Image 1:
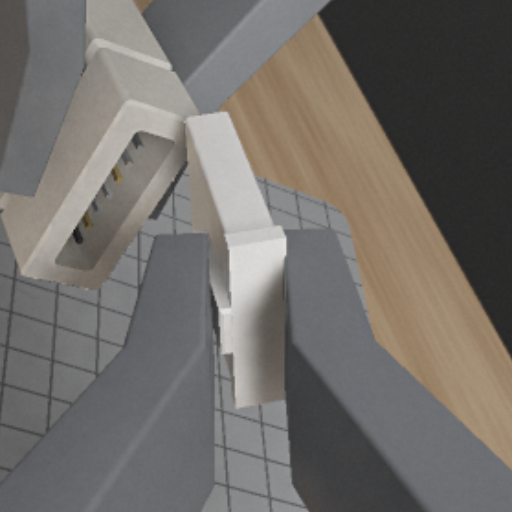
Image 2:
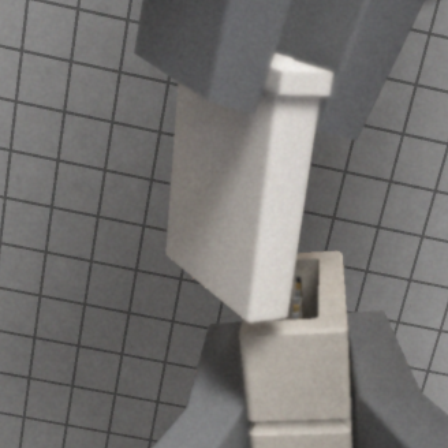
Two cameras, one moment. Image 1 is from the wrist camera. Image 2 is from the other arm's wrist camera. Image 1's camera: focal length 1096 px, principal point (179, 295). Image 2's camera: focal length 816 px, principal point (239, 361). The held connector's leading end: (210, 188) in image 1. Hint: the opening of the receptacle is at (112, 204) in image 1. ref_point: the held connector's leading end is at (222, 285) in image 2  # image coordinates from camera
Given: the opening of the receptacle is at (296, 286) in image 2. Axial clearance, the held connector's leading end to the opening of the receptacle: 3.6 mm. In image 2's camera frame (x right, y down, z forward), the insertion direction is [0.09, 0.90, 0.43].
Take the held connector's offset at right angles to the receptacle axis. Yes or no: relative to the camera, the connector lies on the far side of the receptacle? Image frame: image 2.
No

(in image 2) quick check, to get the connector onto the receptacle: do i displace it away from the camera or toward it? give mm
away from the camera, 7.1 mm

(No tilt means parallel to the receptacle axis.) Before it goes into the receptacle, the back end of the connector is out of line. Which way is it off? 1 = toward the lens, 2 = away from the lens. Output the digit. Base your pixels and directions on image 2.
1

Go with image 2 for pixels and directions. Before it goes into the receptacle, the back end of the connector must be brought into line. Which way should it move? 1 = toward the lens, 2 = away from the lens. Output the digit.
2

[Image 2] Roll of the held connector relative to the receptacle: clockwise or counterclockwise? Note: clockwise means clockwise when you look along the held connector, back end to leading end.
counterclockwise

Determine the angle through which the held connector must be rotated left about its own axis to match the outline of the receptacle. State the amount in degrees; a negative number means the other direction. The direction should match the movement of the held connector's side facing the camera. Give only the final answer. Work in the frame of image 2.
+35

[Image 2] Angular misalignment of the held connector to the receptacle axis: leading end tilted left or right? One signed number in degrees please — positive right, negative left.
-11

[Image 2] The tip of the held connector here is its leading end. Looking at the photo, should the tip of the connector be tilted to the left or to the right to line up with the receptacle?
To the right.
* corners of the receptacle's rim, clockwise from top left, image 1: (137, 129), (177, 141), (91, 271), (52, 263)
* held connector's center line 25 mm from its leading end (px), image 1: (259, 328)
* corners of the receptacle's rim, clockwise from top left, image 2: (277, 260), (319, 258), (318, 318), (268, 321)
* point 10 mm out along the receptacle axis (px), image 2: (291, 207)
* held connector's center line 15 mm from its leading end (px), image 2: (236, 153)
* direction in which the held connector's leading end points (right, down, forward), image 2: [-0.11, 0.89, 0.45]
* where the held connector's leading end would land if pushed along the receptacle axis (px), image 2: (225, 314)
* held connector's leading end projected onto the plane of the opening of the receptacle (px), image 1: (199, 169)
